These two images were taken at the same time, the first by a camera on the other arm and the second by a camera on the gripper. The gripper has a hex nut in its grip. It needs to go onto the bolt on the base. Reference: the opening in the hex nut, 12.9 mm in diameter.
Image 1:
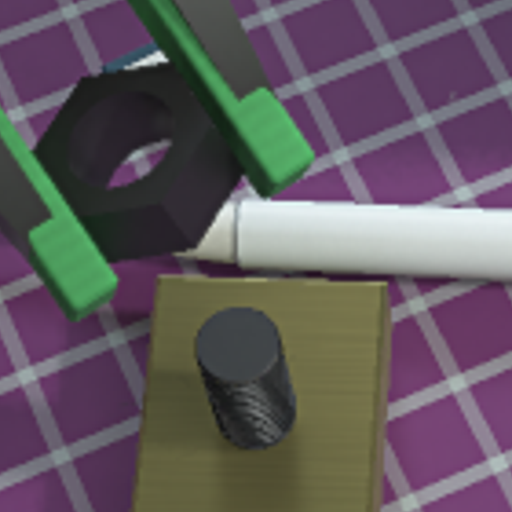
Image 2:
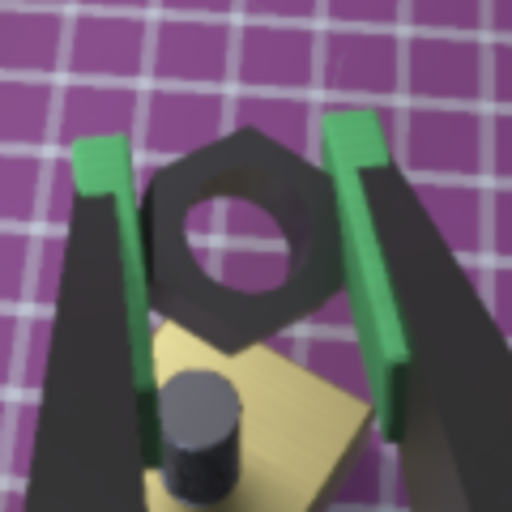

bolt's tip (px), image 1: [237, 343]
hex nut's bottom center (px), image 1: [157, 187]
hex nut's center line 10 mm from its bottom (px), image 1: [120, 139]
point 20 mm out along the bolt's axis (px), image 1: [218, 276]
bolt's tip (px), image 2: [197, 407]
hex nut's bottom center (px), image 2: [229, 255]
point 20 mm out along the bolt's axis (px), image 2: [195, 345]
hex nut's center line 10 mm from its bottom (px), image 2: [249, 229]
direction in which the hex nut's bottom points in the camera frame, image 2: [-0.15, 0.27, 0.95]
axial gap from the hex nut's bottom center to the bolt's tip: 45.2 mm
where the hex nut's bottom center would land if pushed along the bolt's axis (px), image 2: [227, 413]
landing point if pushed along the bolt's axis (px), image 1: [208, 352]
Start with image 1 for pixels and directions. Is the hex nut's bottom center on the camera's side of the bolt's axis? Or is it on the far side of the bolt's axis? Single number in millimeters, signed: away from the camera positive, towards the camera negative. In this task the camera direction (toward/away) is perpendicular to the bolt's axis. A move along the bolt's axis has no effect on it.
0.0
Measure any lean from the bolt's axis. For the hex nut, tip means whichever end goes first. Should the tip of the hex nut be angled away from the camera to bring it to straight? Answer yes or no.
yes
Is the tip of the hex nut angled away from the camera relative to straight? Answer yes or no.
no
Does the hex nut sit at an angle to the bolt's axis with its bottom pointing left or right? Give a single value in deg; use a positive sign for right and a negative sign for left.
13
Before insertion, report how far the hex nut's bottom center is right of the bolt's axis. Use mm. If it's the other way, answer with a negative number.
-4.0
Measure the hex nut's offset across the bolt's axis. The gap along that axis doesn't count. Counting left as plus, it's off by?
4.0 mm
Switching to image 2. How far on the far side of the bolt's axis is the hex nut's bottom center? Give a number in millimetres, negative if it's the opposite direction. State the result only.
-0.9
